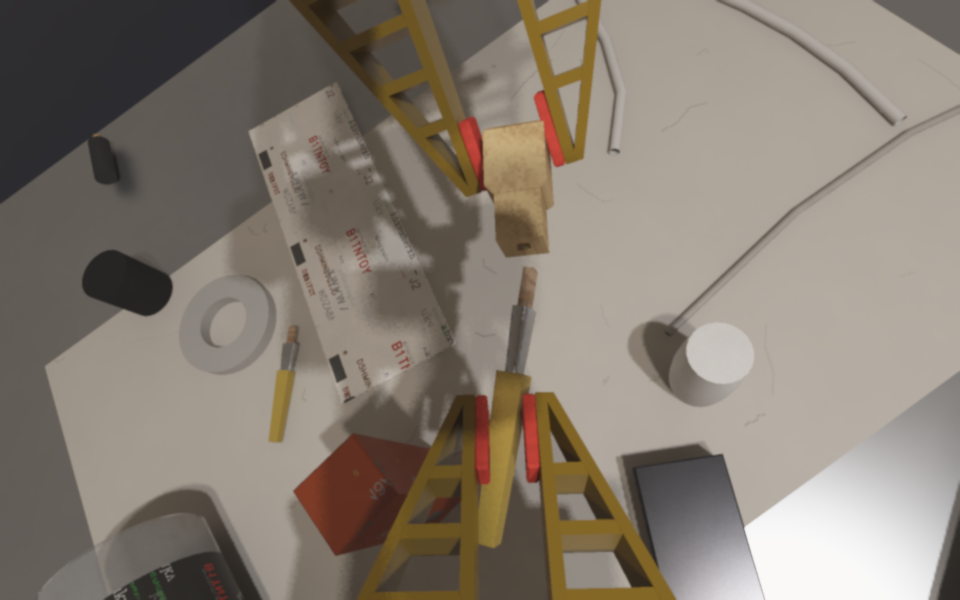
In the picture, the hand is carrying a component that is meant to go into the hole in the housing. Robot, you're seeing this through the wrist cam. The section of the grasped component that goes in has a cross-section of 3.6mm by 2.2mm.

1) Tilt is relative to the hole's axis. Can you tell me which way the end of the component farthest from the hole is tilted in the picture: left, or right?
Left

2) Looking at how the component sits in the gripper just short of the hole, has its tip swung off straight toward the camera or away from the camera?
Its tip has swung 3° toward the camera.

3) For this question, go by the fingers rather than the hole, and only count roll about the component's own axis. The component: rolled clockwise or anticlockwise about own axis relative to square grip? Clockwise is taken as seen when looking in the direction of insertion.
anticlockwise

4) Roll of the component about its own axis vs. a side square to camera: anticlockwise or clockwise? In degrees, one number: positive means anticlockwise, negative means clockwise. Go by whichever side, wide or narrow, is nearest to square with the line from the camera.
+17

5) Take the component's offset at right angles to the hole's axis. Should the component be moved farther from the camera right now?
No

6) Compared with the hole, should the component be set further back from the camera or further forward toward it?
Further forward
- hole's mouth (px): [523, 247]
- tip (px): [530, 269]
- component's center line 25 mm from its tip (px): [512, 388]
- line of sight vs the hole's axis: 70 degrees
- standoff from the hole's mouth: 2.2 mm
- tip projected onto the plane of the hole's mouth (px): [530, 259]
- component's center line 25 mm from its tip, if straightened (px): [537, 389]
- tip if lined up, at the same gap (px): [524, 257]
